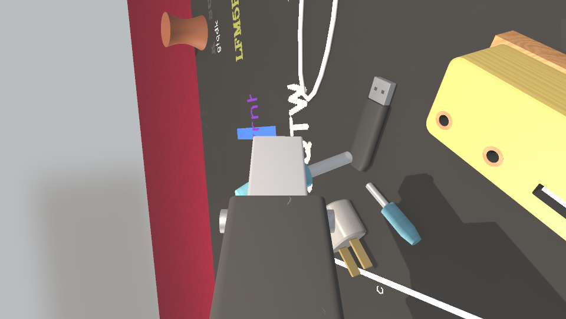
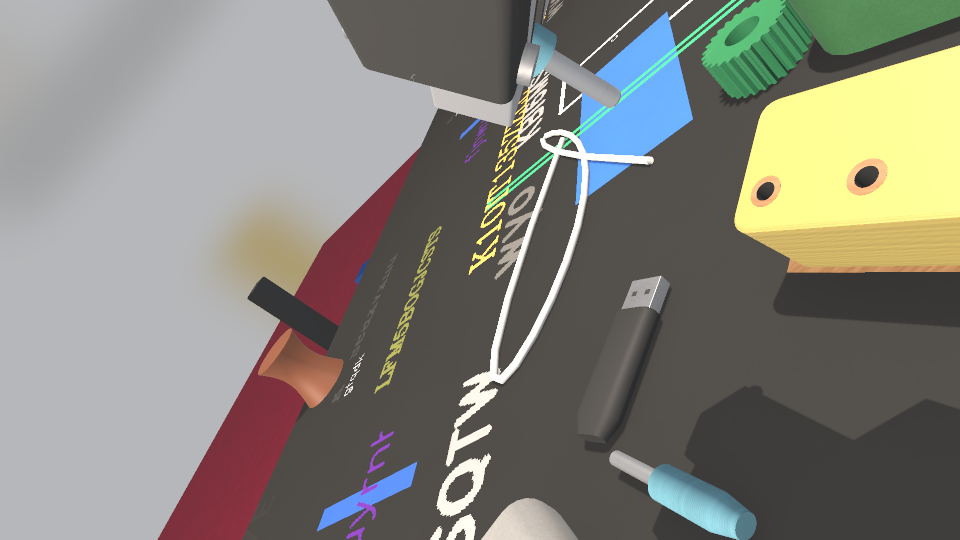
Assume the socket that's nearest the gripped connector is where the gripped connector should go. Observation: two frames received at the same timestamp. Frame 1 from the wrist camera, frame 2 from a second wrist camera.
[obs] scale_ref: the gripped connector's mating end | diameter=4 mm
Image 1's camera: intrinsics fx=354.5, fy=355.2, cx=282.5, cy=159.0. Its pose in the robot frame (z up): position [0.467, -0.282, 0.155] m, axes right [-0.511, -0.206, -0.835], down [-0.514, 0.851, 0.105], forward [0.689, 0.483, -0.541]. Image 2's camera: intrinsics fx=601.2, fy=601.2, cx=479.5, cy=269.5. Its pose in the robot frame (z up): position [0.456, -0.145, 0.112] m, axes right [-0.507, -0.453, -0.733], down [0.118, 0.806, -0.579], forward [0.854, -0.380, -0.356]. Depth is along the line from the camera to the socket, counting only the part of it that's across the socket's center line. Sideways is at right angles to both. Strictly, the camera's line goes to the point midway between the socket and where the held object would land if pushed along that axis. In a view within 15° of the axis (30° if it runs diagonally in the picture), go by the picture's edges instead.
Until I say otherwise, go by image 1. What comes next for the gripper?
It's lined up and straight, so push it straight in.
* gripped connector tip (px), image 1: (350, 156)
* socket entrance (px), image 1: (443, 120)
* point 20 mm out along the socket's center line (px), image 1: (405, 135)
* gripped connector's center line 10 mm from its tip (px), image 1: (325, 165)
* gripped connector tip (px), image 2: (615, 100)
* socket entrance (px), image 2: (765, 191)
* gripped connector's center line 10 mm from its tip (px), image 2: (576, 76)
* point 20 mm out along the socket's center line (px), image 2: (704, 154)
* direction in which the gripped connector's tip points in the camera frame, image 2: [0.85, 0.34, 0.41]
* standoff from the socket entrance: 45.3 mm
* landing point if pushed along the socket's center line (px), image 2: (766, 190)
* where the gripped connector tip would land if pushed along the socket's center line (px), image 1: (444, 120)
